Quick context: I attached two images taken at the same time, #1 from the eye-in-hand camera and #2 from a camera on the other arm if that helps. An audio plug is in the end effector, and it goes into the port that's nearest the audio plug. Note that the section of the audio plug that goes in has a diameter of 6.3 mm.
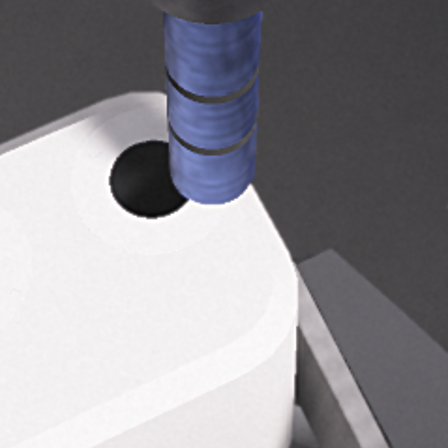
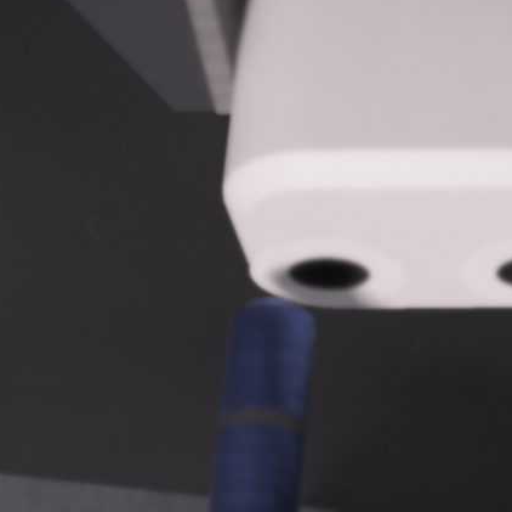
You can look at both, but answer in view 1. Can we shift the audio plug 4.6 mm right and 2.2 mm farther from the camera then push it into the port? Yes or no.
No. That move goes the wrong way. Shift the audio plug 4.6 mm left and 2.2 mm farther from the camera. Then push it straight in.
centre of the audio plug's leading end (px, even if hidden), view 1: [212, 172]
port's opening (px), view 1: [152, 179]
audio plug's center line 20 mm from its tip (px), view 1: [212, 36]
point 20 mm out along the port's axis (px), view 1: [137, 49]
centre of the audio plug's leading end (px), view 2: [275, 309]
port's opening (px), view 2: [329, 273]
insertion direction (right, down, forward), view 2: [-0.02, -0.87, 0.49]
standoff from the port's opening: 4.6 mm
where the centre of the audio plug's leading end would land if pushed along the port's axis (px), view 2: [280, 255]
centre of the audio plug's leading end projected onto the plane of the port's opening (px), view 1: [213, 199]
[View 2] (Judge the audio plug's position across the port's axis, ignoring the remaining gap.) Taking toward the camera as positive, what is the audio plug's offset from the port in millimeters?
3.1 mm
